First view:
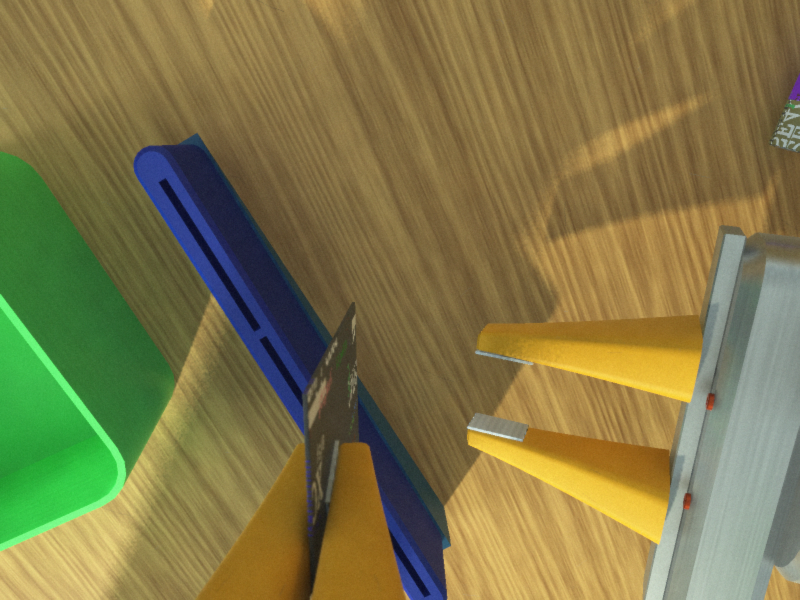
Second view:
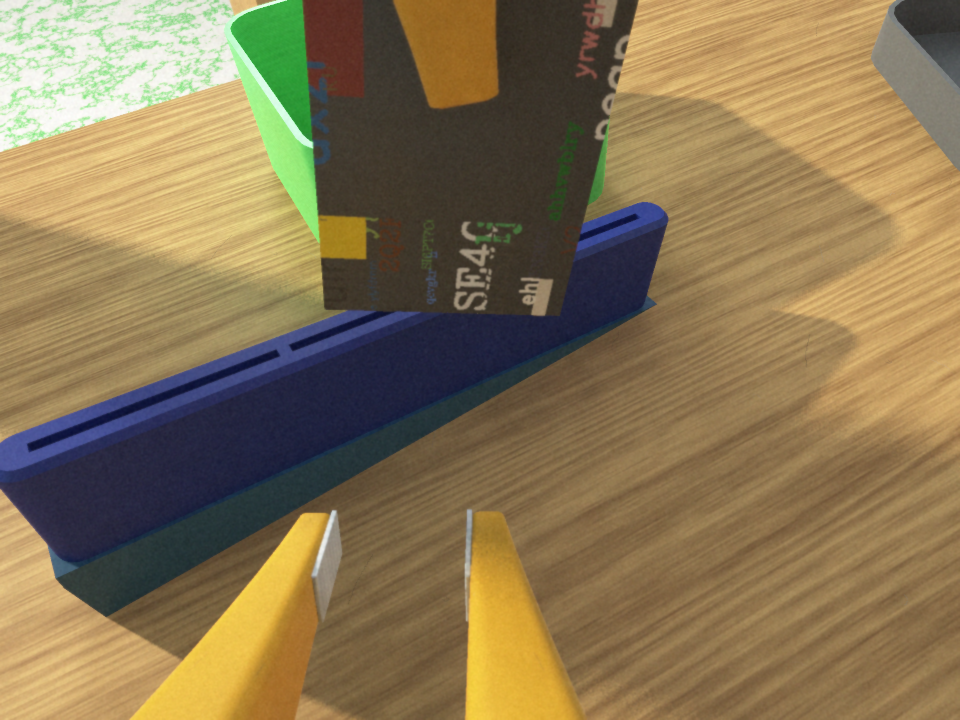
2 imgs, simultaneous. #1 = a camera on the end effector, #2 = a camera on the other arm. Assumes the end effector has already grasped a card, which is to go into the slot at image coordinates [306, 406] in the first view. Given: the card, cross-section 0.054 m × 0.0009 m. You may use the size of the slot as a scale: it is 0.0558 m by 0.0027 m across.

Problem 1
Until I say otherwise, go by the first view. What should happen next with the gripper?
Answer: Tilt the card's tail end 2° to the right and 3° further from the camera, pivoting on its tip. Roll it 28° anticlockwise, as seen from its tail end. Move the card 13.9 mm to the left and 17.9 mm further from the camera. Then push it straight in.
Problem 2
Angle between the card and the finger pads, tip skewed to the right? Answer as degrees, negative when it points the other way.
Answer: +1
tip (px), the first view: [356, 386]
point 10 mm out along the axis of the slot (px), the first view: [301, 418]
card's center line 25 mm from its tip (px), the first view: [347, 415]
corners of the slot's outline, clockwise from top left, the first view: [259, 339], [266, 335], [350, 468], [344, 472]
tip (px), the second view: [444, 312]
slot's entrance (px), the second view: [391, 309]
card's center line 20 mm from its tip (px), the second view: [451, 240]
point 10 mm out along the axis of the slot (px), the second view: [389, 280]
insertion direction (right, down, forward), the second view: [-0.04, 0.69, 0.73]
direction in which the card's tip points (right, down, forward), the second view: [-0.11, 0.70, 0.70]
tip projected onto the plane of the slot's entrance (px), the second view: [444, 359]
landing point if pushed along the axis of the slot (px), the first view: [359, 368]
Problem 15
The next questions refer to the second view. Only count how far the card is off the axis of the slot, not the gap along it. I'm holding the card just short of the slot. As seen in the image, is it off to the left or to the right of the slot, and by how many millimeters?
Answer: To the right, 13.0 mm
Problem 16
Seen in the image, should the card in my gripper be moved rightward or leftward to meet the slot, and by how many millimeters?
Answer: Leftward, 13.0 mm
